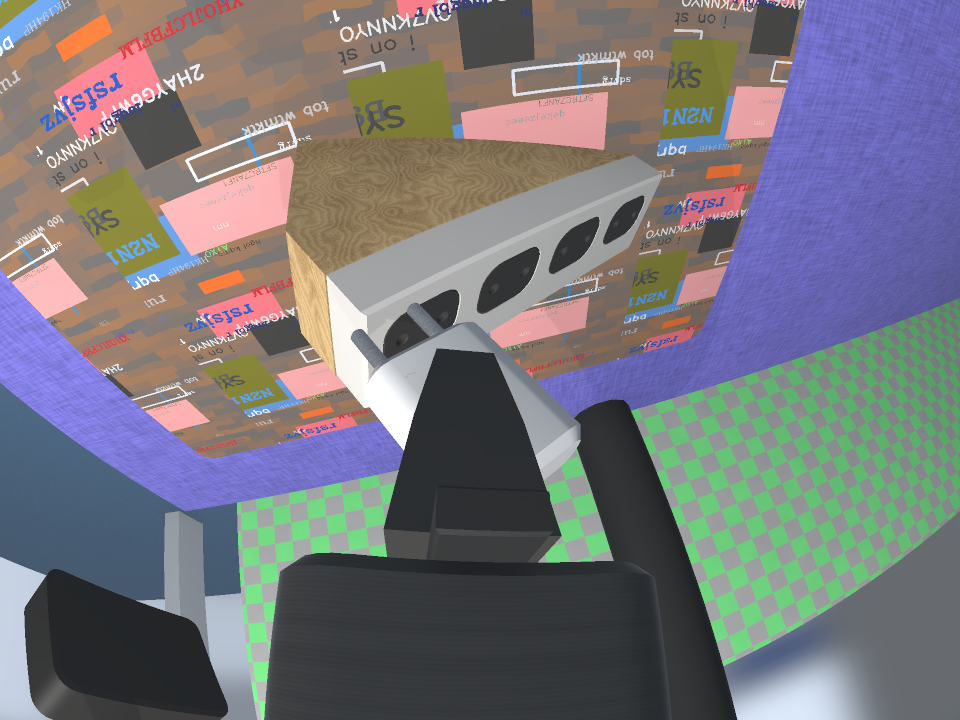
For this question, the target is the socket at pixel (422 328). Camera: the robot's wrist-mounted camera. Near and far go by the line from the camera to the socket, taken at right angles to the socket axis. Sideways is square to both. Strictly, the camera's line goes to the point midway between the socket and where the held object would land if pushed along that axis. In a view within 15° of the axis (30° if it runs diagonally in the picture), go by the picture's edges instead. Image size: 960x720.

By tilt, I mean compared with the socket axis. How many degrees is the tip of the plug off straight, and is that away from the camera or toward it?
4°, away from the camera

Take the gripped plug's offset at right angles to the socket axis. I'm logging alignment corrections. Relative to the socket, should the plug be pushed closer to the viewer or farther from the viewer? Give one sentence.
It should be pushed farther from the viewer.

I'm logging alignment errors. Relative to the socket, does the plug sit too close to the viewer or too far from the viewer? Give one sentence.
It sits too close to the viewer.

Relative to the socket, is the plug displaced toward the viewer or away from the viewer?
Toward the viewer
